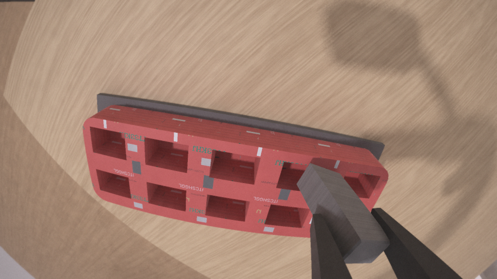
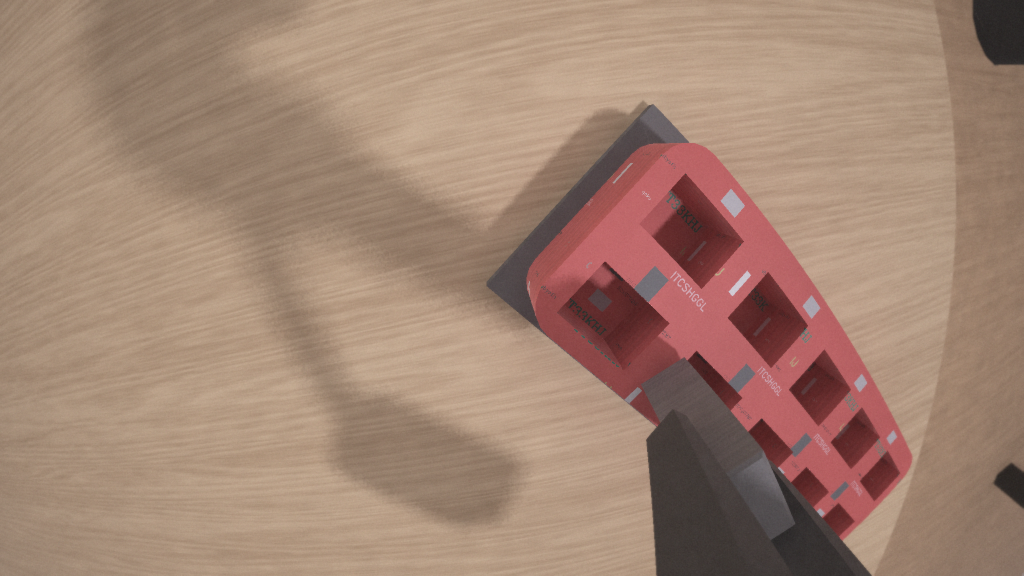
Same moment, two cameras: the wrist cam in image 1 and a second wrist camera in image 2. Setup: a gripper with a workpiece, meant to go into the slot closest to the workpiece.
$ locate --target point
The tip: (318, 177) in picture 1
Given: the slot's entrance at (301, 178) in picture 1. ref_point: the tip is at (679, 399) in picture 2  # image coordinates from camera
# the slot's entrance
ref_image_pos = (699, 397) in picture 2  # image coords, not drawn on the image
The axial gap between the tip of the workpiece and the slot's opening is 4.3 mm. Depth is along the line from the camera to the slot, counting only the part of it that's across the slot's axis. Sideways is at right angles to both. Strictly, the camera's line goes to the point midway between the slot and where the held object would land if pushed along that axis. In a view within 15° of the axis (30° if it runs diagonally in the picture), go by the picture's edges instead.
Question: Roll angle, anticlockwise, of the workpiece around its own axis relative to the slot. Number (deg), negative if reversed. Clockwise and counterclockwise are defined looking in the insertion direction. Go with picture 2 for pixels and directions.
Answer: -15

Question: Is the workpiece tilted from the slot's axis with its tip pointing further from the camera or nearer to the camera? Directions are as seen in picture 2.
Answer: further

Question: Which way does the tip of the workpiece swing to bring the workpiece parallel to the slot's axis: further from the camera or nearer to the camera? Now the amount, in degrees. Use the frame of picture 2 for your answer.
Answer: nearer, 9 degrees

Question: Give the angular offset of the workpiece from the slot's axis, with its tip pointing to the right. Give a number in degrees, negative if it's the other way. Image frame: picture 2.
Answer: 1

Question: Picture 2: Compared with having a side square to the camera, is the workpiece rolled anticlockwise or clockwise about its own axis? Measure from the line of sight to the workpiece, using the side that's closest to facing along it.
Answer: clockwise

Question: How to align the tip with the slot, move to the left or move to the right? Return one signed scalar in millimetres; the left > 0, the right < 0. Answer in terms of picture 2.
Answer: -5.9

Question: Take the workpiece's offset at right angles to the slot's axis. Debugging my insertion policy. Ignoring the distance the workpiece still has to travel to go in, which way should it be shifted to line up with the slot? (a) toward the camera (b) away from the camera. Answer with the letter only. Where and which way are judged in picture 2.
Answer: b

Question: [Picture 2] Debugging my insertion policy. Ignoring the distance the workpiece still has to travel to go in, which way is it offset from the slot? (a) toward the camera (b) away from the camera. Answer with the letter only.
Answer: a

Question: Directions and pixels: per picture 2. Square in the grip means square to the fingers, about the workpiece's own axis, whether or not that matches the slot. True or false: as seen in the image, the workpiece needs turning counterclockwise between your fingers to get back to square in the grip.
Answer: True
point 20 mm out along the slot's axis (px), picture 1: (307, 198)
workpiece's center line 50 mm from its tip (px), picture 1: (356, 236)
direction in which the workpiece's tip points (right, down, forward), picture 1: [-0.14, -0.44, 0.89]
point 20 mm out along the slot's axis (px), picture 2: (725, 428)
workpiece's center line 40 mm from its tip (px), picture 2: (720, 463)
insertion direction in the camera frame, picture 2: [-0.06, -0.28, 0.96]
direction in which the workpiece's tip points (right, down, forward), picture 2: [0.07, -0.18, 0.98]
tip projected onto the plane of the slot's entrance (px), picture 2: (674, 393)
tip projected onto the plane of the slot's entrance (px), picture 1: (316, 174)
